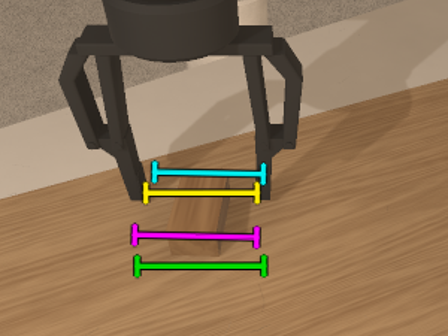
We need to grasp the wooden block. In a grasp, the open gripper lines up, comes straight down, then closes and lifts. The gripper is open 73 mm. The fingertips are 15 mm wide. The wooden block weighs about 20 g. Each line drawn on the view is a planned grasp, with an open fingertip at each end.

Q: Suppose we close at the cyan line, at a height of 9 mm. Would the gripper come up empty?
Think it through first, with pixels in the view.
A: Open fingertips: [154, 172] and [263, 174]
Way in: clear.
Between the pads: nothing. They close 3 mm to the side of it.
Answer: Yes
